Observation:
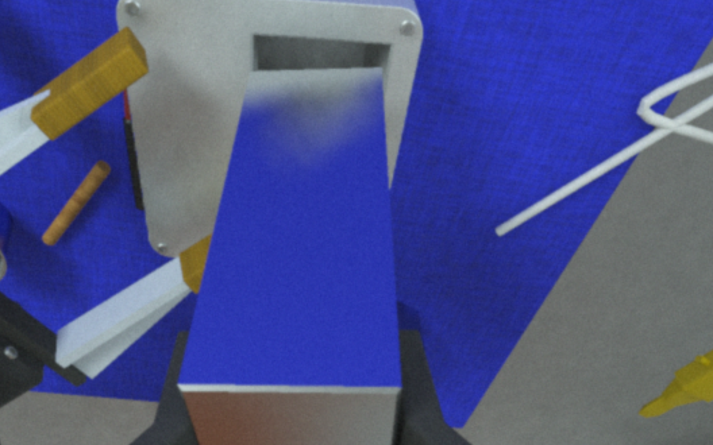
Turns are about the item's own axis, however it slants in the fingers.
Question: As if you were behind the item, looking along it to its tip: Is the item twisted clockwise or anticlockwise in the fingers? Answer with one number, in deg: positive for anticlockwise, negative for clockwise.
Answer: 3
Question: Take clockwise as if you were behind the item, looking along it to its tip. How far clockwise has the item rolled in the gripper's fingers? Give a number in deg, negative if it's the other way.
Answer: -3
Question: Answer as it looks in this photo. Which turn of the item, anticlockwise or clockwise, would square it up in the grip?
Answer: clockwise
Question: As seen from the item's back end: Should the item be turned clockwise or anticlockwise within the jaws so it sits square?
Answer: clockwise
